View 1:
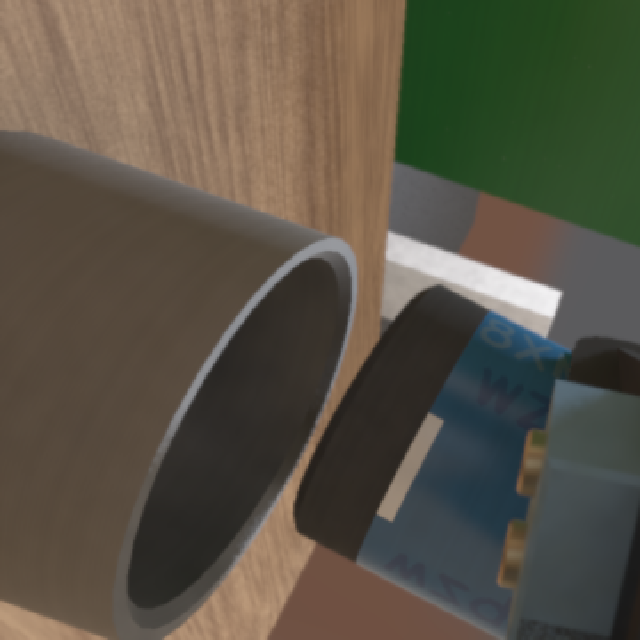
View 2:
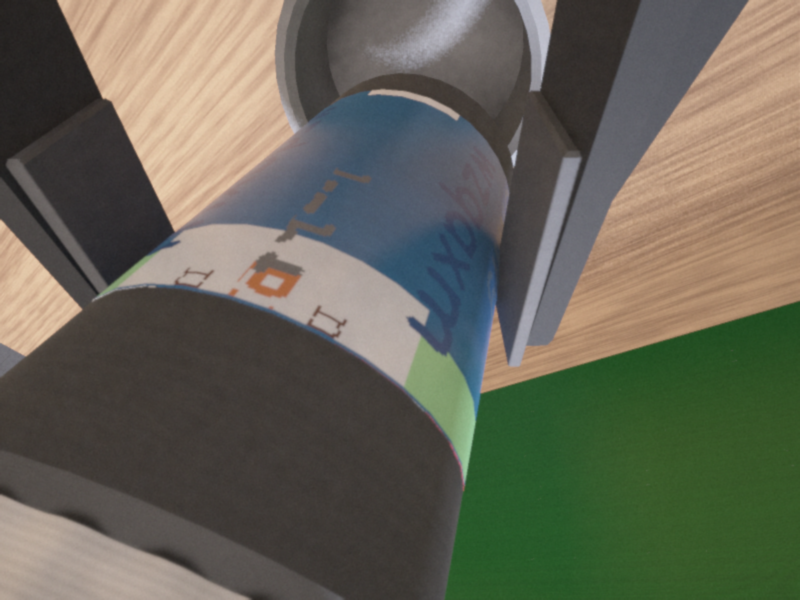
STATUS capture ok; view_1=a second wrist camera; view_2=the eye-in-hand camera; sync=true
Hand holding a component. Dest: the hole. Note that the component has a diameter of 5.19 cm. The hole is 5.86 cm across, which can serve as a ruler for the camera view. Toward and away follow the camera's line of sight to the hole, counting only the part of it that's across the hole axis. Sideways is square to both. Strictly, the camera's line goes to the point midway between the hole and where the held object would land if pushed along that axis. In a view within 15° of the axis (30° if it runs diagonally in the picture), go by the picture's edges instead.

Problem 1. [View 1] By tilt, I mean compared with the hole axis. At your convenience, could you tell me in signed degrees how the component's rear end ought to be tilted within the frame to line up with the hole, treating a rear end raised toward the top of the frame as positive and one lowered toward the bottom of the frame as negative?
+7°
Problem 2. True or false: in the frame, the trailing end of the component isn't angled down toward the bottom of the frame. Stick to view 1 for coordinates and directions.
False
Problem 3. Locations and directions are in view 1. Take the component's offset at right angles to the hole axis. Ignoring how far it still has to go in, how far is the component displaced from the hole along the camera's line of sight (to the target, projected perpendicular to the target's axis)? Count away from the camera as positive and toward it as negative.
+15.1 mm
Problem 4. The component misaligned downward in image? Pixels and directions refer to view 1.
No
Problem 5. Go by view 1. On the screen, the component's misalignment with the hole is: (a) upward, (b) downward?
(a) upward
